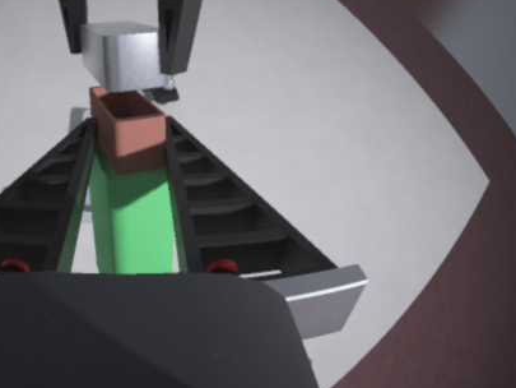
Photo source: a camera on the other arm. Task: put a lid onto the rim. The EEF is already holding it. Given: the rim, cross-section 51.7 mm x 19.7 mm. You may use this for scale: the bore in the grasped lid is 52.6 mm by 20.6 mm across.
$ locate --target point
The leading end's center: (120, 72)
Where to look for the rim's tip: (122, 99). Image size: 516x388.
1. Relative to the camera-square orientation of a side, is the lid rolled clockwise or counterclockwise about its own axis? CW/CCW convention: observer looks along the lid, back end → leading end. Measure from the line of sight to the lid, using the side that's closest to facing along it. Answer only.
counterclockwise
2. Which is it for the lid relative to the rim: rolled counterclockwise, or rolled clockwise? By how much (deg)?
0°
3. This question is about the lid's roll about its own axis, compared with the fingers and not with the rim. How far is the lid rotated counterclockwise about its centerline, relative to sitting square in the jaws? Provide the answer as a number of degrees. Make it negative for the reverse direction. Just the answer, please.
-21
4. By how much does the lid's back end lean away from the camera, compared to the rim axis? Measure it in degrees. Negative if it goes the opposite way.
0
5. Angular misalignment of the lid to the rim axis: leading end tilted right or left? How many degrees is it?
0°
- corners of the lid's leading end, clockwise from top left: (81, 63), (129, 58), (175, 85), (107, 93)
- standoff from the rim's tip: 11.2 mm
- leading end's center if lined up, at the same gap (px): (120, 72)
